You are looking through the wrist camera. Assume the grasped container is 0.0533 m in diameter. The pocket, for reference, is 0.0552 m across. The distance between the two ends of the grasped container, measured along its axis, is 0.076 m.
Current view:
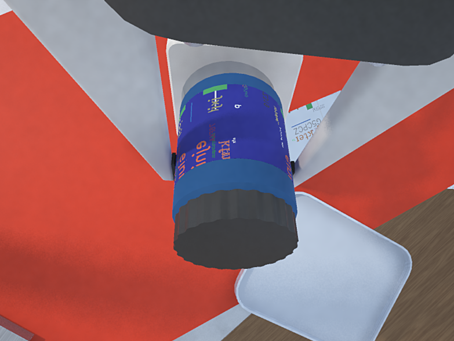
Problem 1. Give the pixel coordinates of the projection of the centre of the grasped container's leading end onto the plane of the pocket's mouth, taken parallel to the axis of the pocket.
(231, 86)

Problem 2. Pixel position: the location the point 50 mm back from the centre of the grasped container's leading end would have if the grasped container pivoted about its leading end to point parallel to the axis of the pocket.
(231, 195)

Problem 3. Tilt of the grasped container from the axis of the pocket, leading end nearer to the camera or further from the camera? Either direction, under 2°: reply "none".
none

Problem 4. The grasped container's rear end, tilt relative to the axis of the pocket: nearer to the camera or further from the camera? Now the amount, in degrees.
Nearer, 1°

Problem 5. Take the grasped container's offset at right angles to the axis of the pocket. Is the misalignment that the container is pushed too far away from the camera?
No

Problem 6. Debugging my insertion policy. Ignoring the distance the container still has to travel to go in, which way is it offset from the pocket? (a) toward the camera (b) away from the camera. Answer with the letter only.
a

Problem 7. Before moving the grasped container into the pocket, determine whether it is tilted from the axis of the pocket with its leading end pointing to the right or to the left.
Left

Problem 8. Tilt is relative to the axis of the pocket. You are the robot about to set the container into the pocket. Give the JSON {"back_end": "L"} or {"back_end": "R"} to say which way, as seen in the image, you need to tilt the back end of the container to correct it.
{"back_end": "L"}

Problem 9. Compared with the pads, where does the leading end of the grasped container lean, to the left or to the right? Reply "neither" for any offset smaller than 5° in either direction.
neither

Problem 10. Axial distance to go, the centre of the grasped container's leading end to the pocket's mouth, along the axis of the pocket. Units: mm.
21 mm

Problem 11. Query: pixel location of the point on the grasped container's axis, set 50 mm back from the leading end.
(234, 194)

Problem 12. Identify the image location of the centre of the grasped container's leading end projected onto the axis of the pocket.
(228, 129)

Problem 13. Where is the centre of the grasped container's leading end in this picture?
(231, 114)

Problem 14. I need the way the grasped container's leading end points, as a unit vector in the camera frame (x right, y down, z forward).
[-0.03, -0.86, 0.51]

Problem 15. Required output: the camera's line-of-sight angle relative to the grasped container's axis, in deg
43°

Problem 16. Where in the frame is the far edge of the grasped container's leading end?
(231, 145)

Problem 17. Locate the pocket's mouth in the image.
(228, 102)
